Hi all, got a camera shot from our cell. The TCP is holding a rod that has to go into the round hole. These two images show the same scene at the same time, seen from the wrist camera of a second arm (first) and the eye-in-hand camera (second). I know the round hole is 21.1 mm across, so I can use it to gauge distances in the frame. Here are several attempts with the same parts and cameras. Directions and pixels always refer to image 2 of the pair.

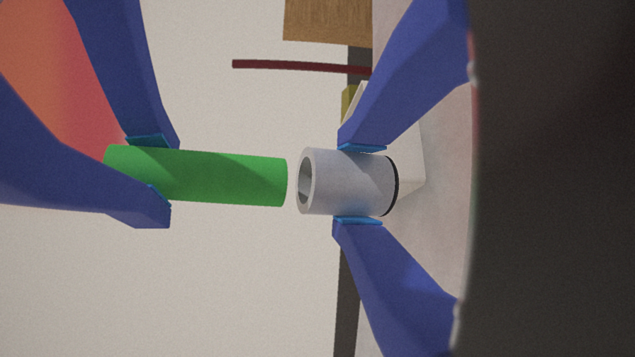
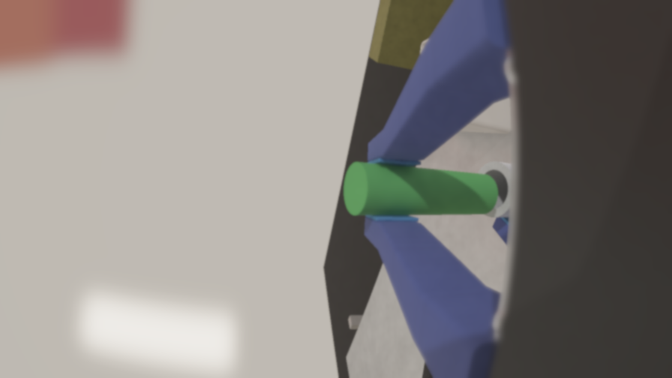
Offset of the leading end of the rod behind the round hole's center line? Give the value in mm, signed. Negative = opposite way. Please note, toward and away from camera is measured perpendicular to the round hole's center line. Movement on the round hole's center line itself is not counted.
-2
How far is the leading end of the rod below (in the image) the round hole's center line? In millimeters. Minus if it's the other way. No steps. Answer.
+3
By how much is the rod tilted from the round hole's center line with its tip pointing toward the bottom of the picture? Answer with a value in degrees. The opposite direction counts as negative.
0
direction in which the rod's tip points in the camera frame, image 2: [0.92, 0.04, 0.39]
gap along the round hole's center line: 11 mm

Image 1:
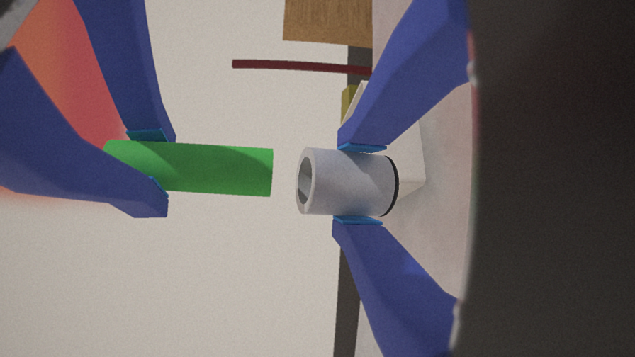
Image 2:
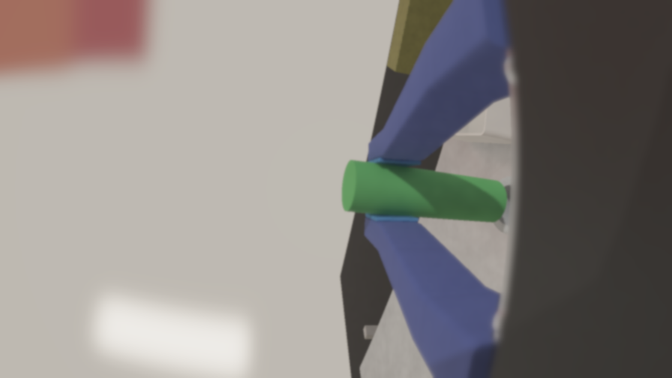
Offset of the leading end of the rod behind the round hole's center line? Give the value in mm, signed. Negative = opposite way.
-2
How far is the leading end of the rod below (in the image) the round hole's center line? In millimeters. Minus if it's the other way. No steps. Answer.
-2
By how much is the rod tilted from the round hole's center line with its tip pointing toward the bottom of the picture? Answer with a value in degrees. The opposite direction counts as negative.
+2
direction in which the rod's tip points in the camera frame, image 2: [0.97, 0.10, 0.22]
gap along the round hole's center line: 15 mm
